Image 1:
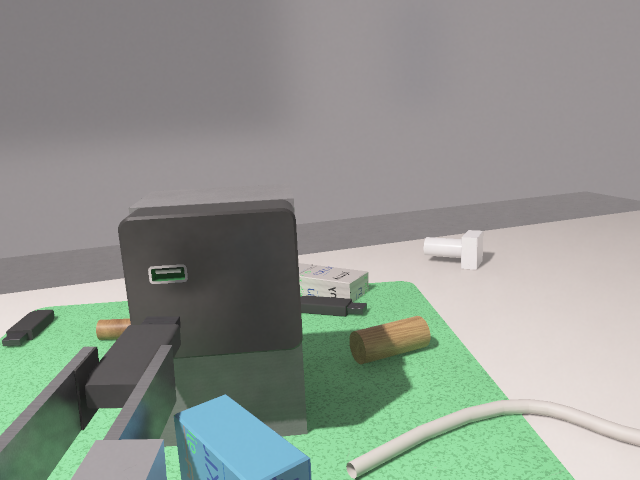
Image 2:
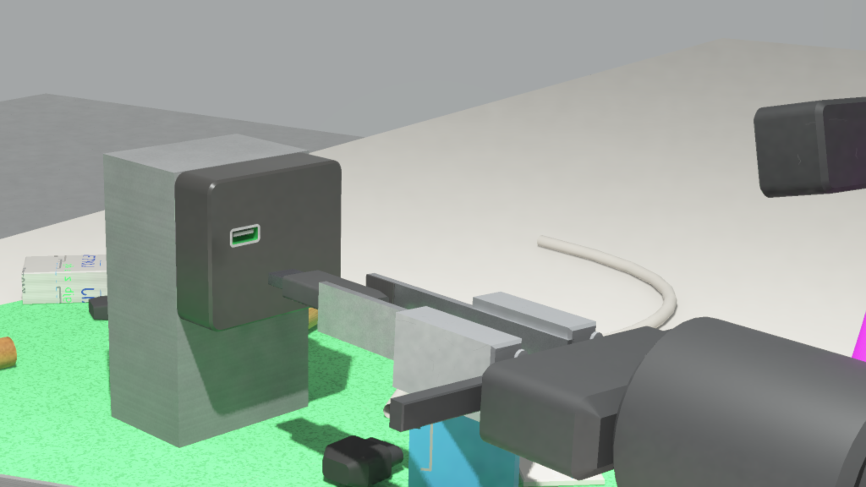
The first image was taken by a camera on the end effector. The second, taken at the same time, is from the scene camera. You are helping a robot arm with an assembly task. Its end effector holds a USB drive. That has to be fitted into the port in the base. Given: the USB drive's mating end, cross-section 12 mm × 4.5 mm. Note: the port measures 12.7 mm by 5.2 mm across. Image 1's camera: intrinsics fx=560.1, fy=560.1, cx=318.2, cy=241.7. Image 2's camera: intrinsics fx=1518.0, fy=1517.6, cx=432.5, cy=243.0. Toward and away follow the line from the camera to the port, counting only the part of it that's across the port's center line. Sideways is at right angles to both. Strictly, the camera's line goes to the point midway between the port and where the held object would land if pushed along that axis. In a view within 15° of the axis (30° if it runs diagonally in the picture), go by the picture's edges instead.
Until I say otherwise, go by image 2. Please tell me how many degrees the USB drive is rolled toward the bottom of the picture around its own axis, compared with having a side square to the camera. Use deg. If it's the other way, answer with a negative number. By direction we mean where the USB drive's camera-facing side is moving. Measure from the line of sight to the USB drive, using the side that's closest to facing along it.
23
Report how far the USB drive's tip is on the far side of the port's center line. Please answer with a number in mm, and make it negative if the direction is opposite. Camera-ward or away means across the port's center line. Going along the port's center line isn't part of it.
5.3
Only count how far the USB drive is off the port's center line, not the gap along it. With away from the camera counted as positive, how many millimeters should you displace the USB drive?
-5.3 mm
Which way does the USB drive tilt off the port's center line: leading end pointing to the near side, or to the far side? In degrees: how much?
3 degrees to the far side
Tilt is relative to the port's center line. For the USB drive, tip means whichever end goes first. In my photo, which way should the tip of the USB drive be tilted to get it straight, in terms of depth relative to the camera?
Toward the camera
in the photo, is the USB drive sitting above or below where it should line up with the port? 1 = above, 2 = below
2
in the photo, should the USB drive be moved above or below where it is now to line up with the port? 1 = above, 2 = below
1
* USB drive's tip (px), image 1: (163, 322)
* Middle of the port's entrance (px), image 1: (168, 274)
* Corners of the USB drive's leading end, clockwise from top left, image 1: (146, 316), (180, 315), (180, 327), (147, 328)
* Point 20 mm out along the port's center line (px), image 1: (157, 290)
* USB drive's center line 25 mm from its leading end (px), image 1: (143, 351)
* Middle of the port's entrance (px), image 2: (245, 235)
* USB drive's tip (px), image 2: (280, 276)
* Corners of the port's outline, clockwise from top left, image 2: (231, 231), (257, 226), (258, 239), (231, 245)
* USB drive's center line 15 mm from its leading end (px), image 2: (305, 285)
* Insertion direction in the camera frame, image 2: [-0.72, -0.19, 0.67]
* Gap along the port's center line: 20.1 mm
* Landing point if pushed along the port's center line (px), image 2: (246, 265)
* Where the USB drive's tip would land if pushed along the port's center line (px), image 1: (173, 303)
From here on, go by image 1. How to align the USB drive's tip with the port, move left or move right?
Left
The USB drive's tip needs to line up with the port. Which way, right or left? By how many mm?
7.0 mm left
